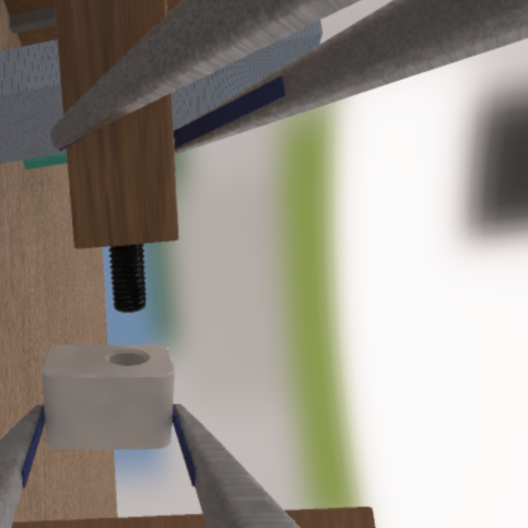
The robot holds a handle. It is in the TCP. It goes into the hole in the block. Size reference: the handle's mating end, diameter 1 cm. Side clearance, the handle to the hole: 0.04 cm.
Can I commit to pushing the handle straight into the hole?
No. Swing the handle's tail end 4 degrees right and 6 degrees to the far side, pivoting on its tip. Move the handle 0.6 mm left and 8.6 mm to the near side. Then push it straight in.

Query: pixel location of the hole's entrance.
[127, 356]

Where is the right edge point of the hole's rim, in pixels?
[146, 356]

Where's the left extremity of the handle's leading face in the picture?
[114, 307]

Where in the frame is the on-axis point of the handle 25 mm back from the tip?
[124, 220]

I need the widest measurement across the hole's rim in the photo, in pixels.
37 px

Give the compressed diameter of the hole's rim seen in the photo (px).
14 px

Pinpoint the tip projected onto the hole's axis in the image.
[127, 315]

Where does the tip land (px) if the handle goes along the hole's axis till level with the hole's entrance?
[129, 345]
